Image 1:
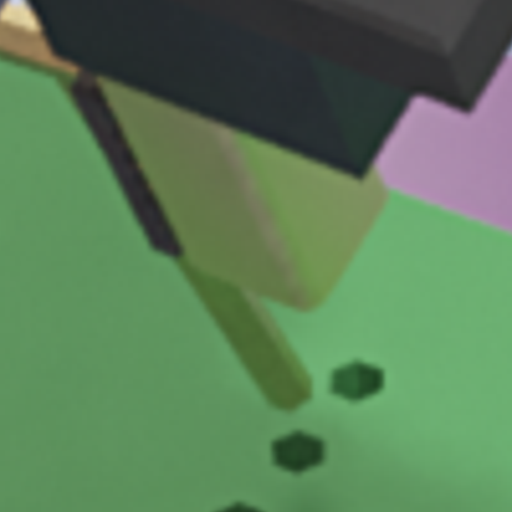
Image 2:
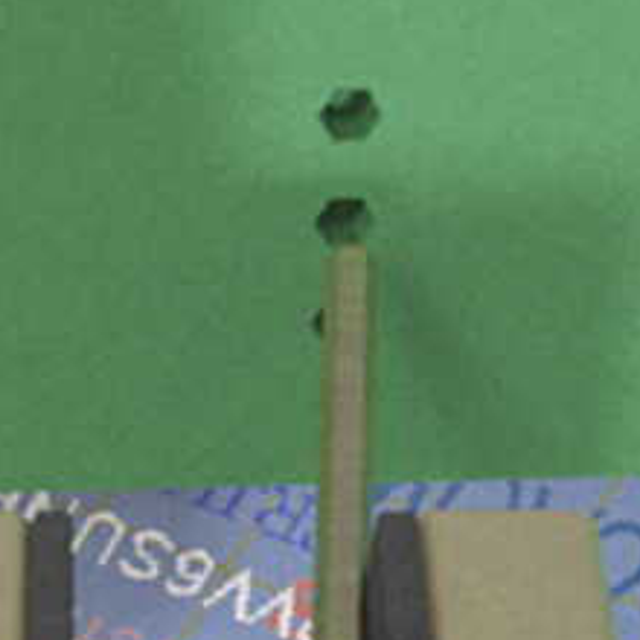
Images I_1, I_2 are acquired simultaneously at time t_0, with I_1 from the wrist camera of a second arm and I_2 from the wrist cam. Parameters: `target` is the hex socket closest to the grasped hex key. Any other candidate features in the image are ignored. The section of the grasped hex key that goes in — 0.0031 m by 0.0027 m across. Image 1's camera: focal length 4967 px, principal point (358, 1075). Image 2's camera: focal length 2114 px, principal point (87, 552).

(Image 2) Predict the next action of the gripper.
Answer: Swing the grasped hex key's tail end 10 deg to the right and 17 deg toward the viewer, pivoting on its tip. Then guide it straight in.
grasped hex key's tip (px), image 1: (291, 393)
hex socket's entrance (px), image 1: (297, 452)
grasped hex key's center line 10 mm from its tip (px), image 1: (237, 309)
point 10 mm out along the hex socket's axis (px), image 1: (286, 335)
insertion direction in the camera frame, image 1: [0.06, 0.61, 0.79]
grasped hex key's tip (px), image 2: (351, 259)
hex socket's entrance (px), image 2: (345, 222)
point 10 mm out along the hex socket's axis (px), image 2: (362, 302)
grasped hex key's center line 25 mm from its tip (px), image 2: (341, 611)
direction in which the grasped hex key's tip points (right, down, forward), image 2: [0.09, -0.82, 0.57]
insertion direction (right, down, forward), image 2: [0.00, -0.58, 0.81]
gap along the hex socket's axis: 5 mm
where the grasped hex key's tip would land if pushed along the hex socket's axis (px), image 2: (343, 220)
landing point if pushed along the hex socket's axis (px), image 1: (297, 450)
